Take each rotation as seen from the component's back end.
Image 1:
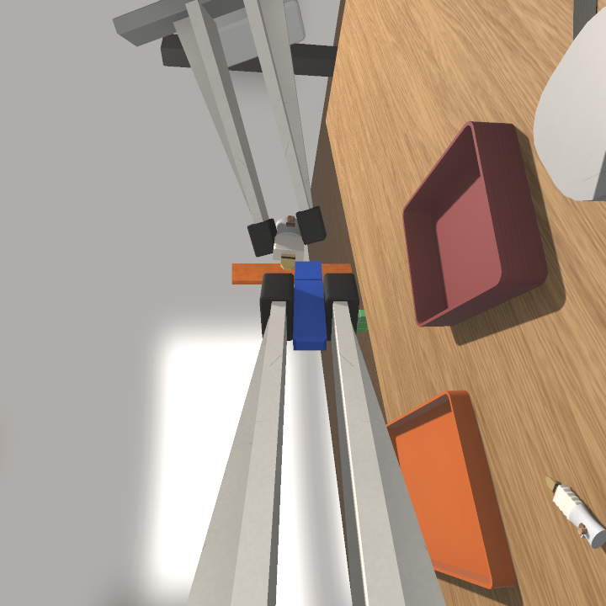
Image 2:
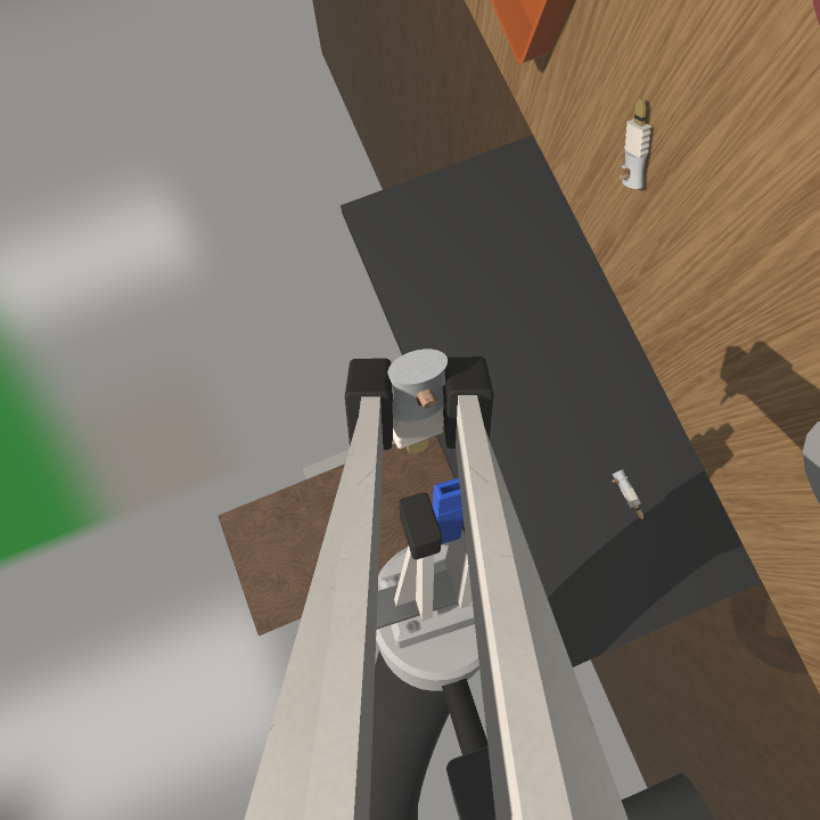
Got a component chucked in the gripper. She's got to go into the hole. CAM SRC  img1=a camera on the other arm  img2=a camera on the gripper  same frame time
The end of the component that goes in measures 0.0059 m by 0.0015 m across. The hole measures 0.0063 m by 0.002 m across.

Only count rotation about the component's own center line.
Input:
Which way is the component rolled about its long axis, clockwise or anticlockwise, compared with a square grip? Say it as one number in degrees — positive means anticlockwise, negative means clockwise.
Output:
+22

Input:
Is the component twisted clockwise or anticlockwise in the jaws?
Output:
Anticlockwise
